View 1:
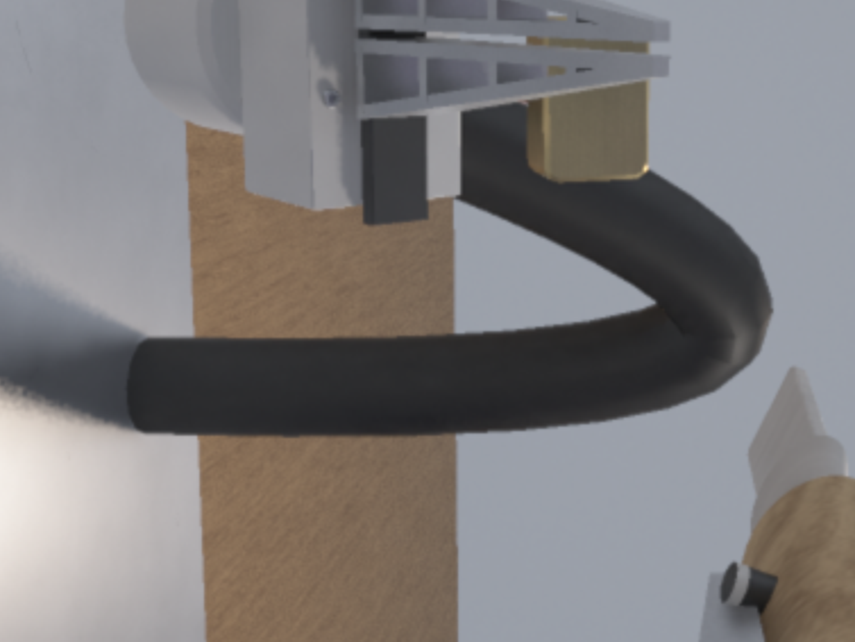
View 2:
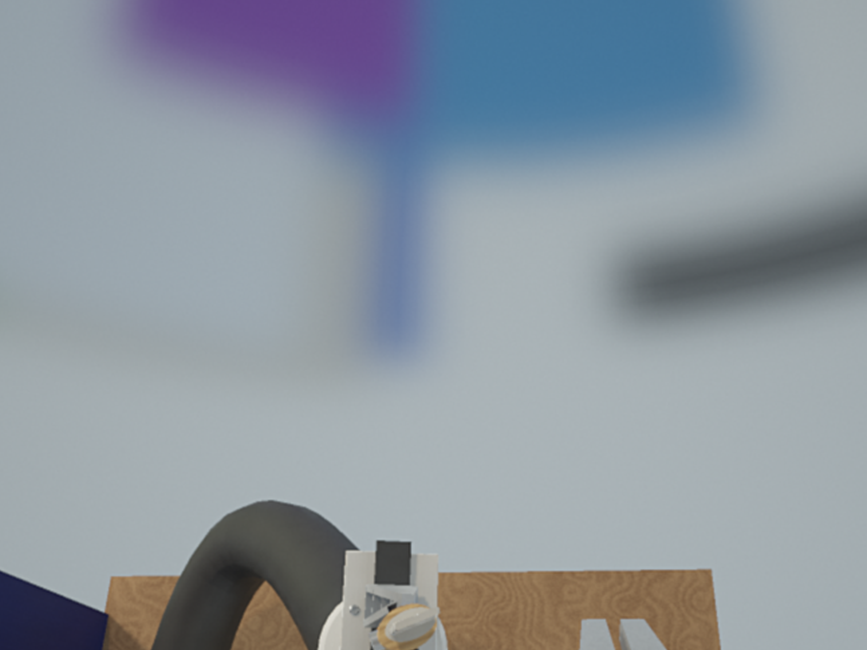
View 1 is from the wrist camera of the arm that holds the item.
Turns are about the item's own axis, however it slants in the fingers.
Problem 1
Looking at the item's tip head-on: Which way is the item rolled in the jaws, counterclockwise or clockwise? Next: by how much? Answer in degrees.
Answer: 23° counterclockwise
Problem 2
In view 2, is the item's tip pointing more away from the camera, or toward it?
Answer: toward
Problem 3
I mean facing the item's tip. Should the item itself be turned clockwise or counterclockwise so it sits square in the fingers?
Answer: clockwise
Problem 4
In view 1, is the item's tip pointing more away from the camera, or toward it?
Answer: away
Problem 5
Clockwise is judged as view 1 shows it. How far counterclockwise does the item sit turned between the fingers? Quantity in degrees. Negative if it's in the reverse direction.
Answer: -23
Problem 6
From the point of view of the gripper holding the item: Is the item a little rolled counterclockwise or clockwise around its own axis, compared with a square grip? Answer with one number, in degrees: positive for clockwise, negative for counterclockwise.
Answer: +23
